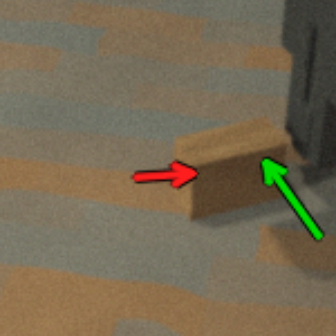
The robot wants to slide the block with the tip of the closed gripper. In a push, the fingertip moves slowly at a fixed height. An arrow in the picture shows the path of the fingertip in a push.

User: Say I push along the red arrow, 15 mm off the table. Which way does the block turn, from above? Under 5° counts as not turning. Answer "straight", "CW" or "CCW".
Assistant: straight
